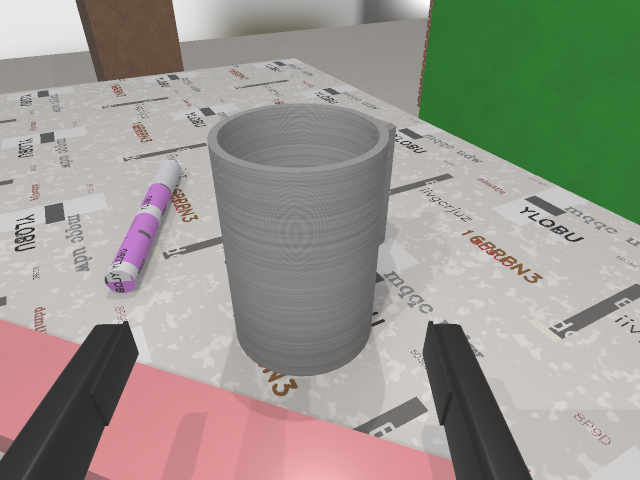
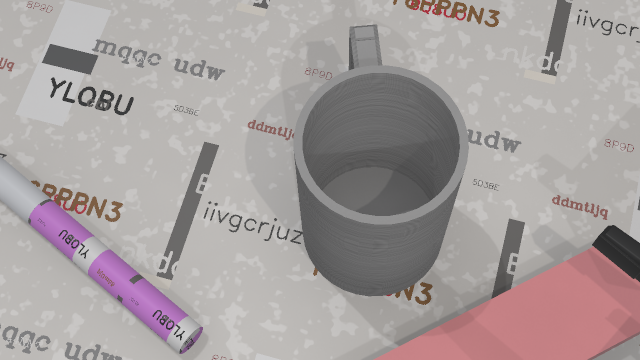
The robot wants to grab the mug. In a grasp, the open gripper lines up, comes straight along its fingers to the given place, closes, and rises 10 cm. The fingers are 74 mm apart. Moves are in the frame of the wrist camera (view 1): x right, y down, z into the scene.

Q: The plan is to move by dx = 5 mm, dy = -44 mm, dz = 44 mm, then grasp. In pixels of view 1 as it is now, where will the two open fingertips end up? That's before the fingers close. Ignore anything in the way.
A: [200, 185] and [410, 185]

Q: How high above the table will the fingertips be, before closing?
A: 92 mm

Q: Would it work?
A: No
